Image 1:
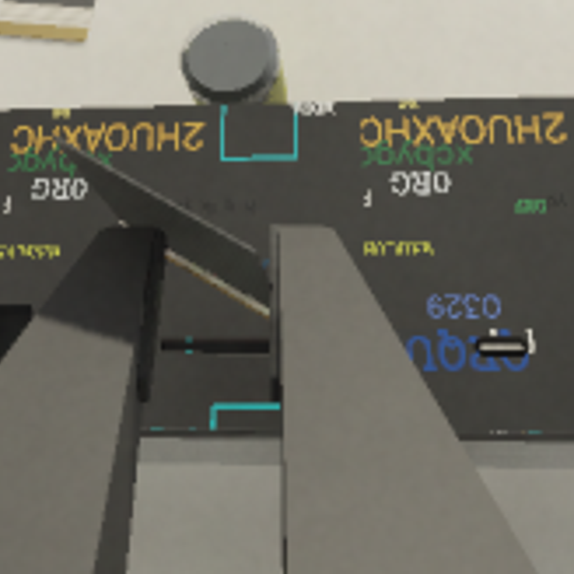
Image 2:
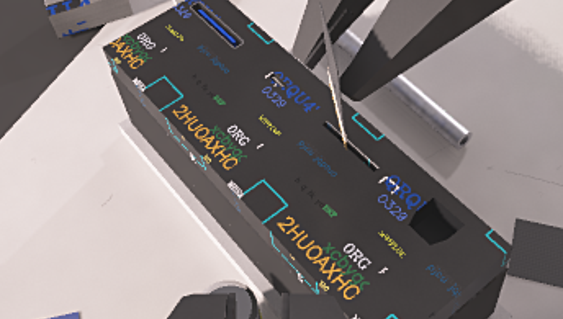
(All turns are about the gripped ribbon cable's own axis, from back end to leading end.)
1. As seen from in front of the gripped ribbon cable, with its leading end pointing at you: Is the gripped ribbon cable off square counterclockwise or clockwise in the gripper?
counterclockwise
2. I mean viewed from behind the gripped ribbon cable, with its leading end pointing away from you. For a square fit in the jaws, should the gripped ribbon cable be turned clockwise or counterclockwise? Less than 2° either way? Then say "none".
counterclockwise
